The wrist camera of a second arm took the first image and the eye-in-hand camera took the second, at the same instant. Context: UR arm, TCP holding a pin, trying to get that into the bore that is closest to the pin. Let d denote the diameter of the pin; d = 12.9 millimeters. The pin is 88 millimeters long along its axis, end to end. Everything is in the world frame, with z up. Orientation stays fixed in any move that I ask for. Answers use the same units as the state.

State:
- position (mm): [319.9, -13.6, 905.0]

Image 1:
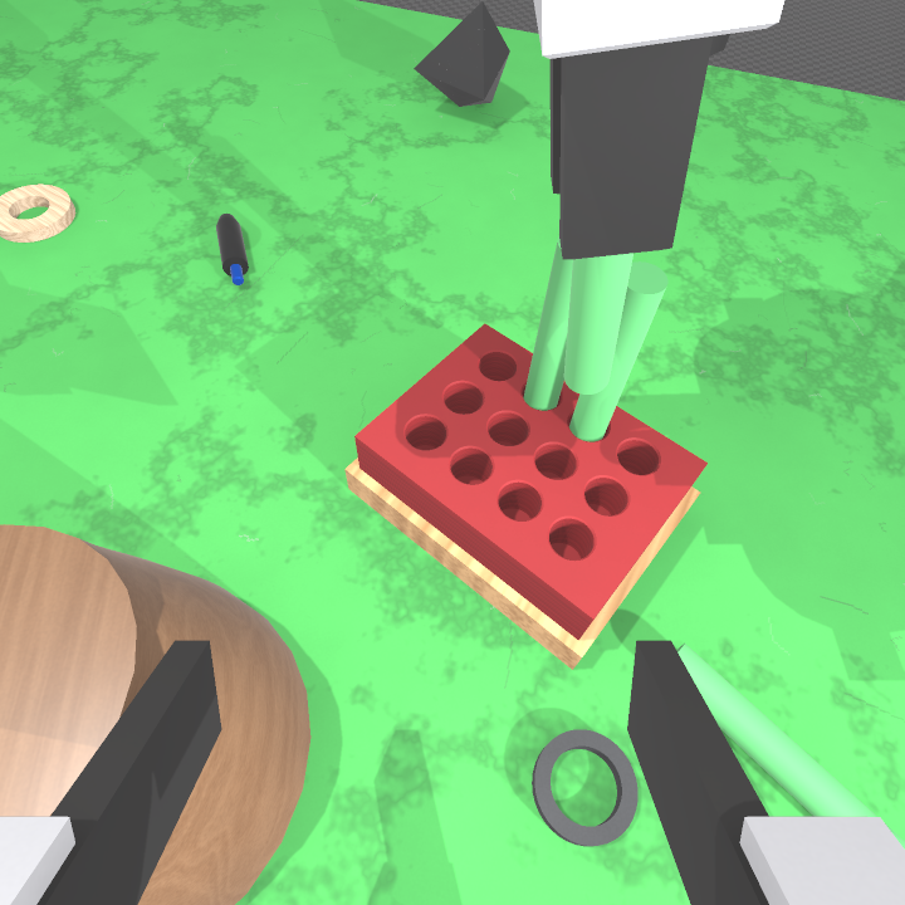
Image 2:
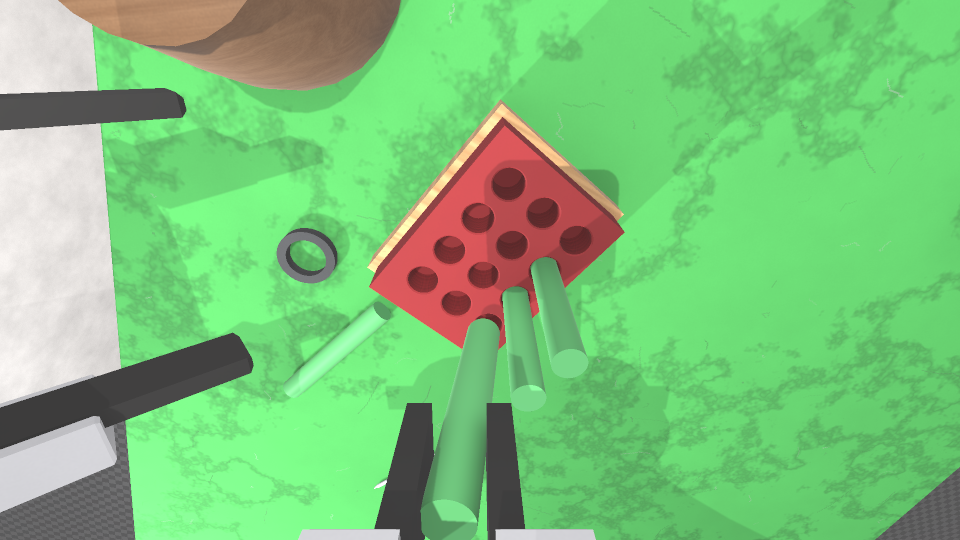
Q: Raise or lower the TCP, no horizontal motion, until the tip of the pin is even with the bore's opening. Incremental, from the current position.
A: [0.0, 0.0, -46.0]
